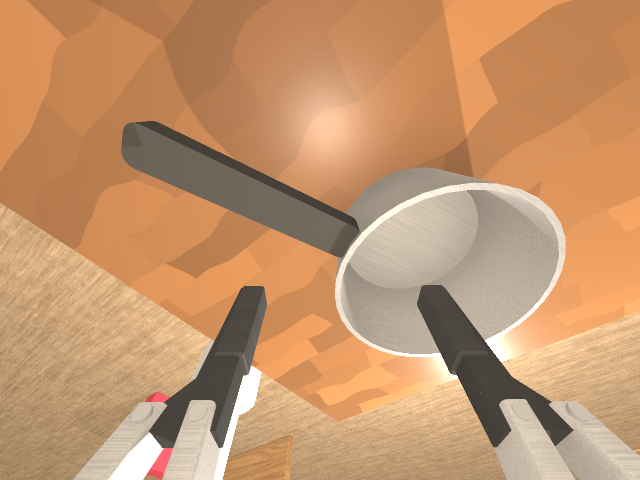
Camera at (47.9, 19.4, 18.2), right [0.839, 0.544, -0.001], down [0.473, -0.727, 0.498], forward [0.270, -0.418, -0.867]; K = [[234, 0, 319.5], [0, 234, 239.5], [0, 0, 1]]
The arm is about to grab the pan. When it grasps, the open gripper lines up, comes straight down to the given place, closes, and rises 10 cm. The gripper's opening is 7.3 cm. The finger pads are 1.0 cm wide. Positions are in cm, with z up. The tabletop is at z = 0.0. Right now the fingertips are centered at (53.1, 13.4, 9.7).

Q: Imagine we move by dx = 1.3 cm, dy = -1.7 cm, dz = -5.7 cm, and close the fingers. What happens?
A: It's held firmly, and lifts cleanly.

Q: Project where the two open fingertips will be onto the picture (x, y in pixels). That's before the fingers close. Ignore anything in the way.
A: (286, 263) and (385, 262)

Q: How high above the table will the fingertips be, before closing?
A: 4.0 cm

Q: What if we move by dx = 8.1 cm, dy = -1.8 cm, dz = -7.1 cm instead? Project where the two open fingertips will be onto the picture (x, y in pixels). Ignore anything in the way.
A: (357, 288) and (441, 288)

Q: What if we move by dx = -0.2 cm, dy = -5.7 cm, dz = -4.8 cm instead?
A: (242, 297) and (338, 296)
